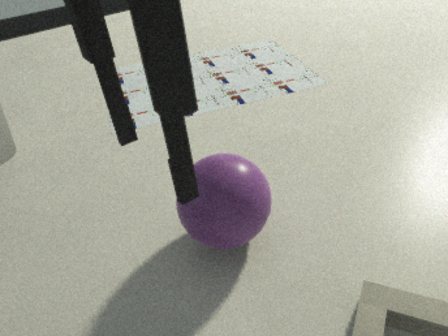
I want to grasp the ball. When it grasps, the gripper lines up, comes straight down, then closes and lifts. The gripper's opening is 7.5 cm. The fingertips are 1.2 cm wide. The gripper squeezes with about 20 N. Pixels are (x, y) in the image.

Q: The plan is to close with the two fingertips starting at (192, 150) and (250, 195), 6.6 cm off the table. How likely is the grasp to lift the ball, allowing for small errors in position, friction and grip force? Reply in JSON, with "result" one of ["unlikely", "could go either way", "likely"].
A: {"result": "unlikely"}
